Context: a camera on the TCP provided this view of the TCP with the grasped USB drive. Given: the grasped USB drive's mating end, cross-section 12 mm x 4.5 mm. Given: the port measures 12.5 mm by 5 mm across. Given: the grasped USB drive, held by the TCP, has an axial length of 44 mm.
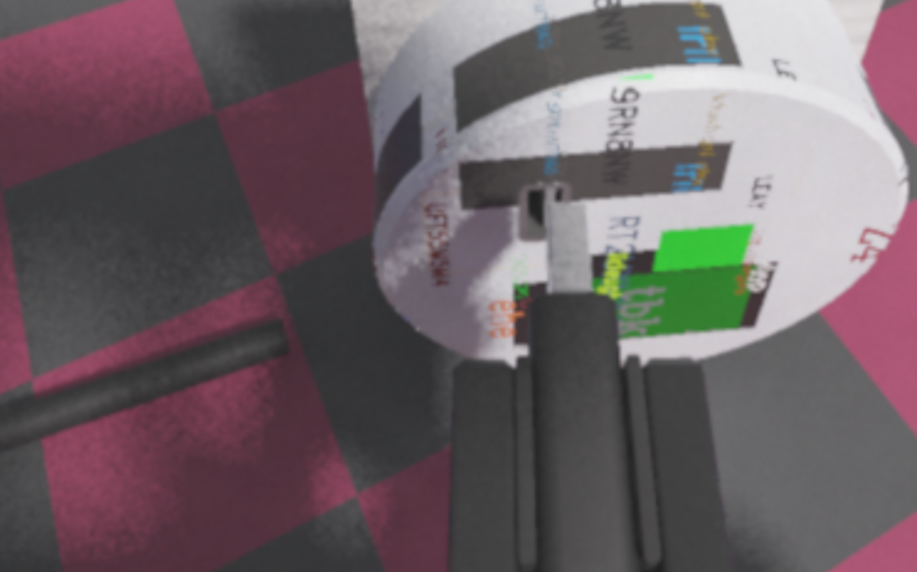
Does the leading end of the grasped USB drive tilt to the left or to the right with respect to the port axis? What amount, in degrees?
5.0° right
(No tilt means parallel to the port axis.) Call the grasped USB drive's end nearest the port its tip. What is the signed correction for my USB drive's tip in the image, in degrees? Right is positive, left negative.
-5.0°
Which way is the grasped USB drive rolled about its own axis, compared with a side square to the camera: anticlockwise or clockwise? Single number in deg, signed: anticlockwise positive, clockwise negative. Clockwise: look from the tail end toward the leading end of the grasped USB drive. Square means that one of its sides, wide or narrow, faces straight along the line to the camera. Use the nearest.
-4.2
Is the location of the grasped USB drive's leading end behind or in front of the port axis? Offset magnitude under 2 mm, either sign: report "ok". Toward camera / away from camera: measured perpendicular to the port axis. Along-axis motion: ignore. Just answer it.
In front
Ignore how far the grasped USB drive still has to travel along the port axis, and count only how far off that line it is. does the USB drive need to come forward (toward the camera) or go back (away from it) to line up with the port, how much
back, 15.0 mm
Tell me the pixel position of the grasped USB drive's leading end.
(565, 227)
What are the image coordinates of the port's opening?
(544, 213)
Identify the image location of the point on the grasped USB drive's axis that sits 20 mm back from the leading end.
(574, 392)
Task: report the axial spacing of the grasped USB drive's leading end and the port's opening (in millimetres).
11.8
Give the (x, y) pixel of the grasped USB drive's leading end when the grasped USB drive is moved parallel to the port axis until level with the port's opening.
(553, 149)
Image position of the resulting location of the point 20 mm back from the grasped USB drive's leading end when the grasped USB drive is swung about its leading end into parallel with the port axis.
(589, 387)
